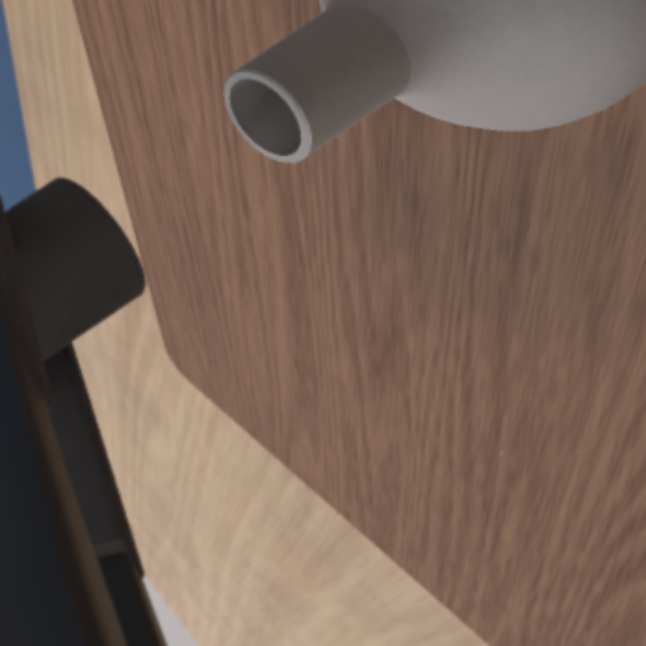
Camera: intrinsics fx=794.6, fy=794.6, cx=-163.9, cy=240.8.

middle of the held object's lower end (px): [97, 235]
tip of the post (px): [263, 117]
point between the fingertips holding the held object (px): [7, 266]
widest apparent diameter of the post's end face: 112 px
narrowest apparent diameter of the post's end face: 62 px
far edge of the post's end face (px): [239, 134]
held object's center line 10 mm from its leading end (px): [40, 274]
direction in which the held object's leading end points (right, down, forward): [0.84, -0.55, 0.05]
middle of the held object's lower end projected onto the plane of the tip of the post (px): [270, 120]
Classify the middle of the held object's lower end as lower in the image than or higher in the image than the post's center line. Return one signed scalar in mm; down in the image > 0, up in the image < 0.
1
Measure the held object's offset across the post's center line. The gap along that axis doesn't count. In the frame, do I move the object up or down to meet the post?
up
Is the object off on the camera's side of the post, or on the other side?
the camera's side
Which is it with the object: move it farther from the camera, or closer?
Move it farther from the camera, 1 mm.
